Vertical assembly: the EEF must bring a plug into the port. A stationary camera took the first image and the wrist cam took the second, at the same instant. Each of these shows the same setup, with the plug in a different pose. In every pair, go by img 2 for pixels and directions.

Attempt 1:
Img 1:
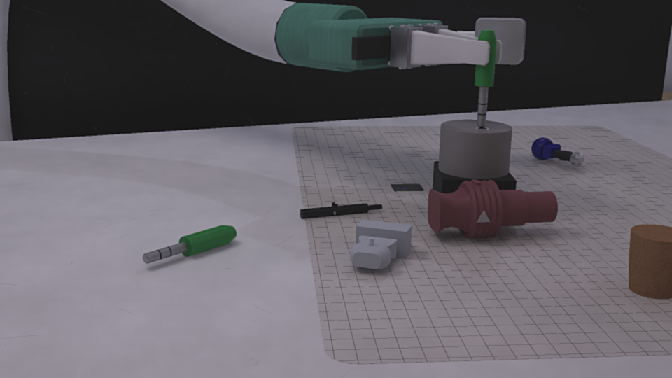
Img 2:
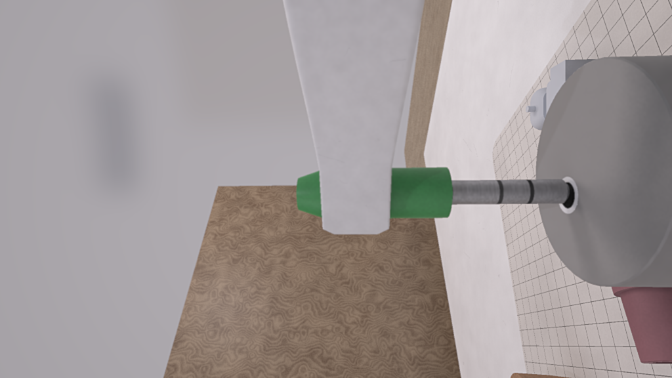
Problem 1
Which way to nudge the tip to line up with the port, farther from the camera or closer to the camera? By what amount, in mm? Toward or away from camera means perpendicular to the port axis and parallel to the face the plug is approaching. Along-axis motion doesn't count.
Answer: Farther, 1 mm
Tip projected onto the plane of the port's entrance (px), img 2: (568, 191)

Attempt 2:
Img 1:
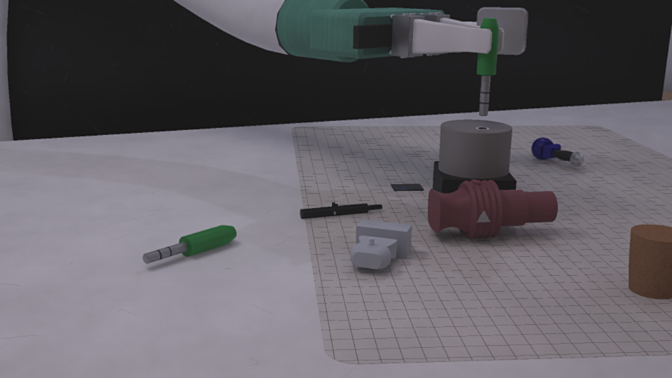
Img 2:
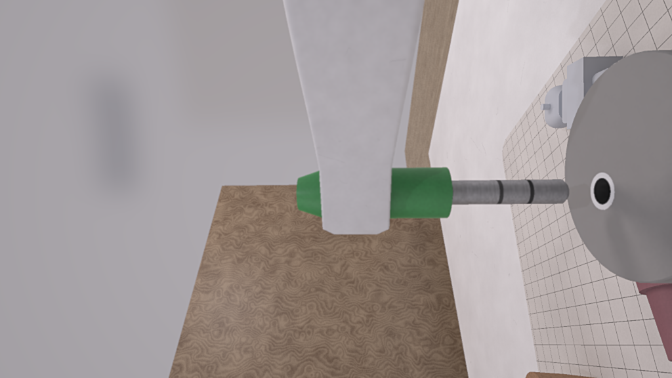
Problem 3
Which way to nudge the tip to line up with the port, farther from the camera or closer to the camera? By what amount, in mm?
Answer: 0 mm
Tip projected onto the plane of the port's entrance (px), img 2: (602, 191)

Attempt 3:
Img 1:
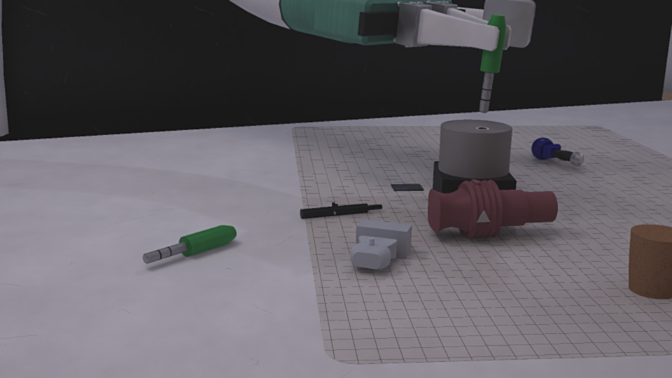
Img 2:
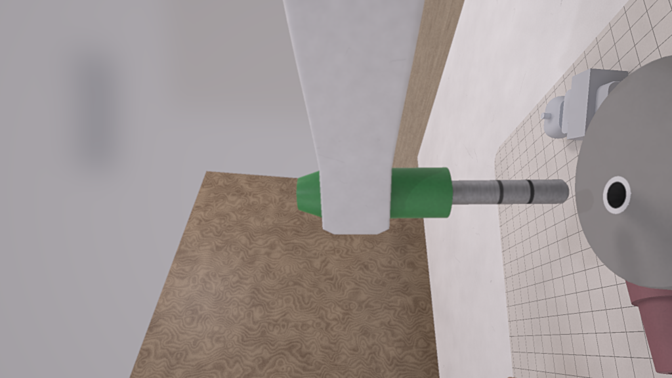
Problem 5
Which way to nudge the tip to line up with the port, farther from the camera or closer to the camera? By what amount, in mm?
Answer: Closer, 2 mm
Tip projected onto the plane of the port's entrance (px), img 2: (611, 195)

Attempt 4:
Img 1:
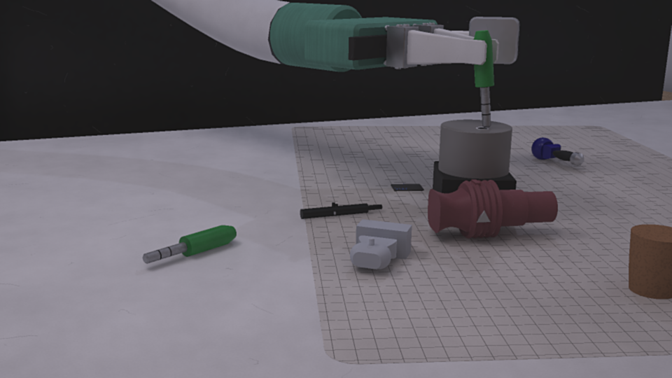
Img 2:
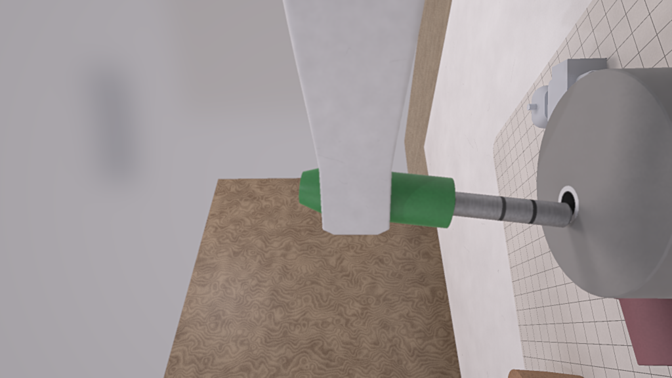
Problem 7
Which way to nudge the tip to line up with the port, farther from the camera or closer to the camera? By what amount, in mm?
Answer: Farther, 1 mm
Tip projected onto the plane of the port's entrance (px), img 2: (571, 215)

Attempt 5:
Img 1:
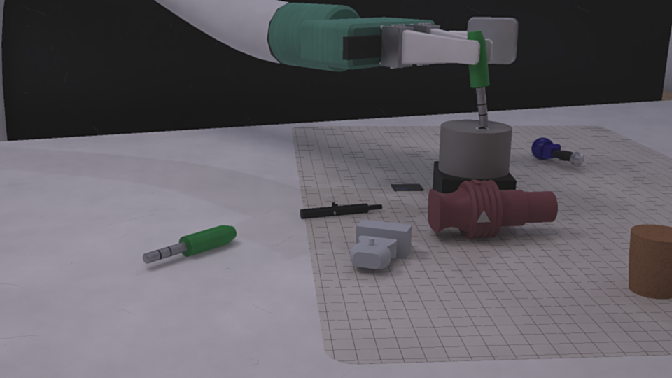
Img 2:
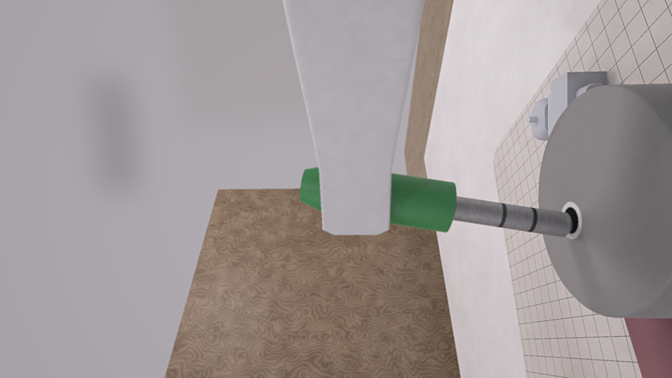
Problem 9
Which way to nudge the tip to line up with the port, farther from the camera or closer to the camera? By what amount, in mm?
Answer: 0 mm
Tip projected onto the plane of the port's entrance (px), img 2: (571, 225)
